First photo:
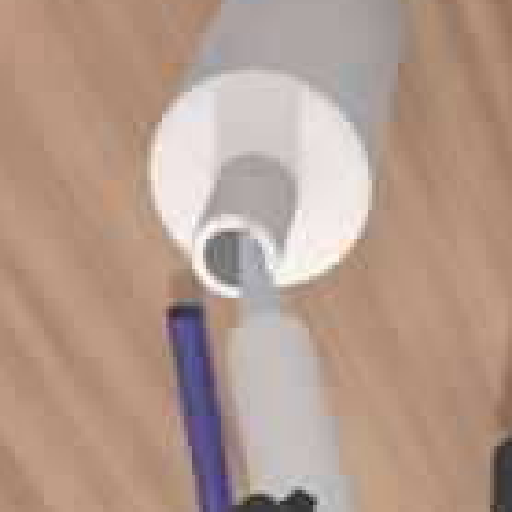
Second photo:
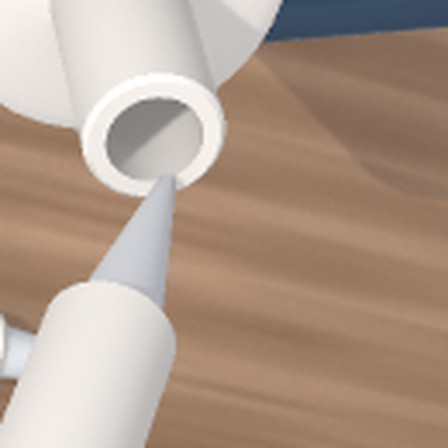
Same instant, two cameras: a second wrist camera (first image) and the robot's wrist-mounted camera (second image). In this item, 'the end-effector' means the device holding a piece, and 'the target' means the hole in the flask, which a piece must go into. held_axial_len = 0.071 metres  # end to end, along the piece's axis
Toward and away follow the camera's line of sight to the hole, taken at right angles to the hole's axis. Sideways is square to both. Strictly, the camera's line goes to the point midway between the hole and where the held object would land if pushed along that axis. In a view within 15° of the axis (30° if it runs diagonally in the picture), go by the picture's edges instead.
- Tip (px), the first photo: (245, 234)
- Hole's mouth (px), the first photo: (234, 258)
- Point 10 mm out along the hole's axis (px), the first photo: (220, 296)
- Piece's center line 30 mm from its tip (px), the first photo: (284, 417)
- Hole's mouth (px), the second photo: (154, 140)
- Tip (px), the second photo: (167, 181)
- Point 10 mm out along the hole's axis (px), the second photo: (176, 221)
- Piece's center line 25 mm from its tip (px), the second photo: (89, 390)
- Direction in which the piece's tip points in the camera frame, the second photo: [0.23, -0.72, 0.65]
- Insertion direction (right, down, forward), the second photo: [-0.14, -0.74, 0.65]
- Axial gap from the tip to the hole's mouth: 0.4 mm
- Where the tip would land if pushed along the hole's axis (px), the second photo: (166, 178)
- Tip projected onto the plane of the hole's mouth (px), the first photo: (246, 233)
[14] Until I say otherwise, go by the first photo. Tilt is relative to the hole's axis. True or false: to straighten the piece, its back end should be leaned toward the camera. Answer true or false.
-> true
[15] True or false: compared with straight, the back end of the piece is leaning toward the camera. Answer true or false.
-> false
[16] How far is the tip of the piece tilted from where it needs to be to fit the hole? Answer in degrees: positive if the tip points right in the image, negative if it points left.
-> -20°
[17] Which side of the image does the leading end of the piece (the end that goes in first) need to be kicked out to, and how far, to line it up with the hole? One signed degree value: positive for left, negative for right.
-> -20°
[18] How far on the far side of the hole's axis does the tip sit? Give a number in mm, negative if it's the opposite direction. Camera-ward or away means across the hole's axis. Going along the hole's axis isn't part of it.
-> -3.6
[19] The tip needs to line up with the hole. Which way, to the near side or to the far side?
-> Far side
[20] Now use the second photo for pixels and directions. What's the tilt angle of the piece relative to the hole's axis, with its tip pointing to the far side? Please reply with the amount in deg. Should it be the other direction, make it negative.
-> 6
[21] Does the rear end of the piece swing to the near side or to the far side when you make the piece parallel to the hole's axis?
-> Far side
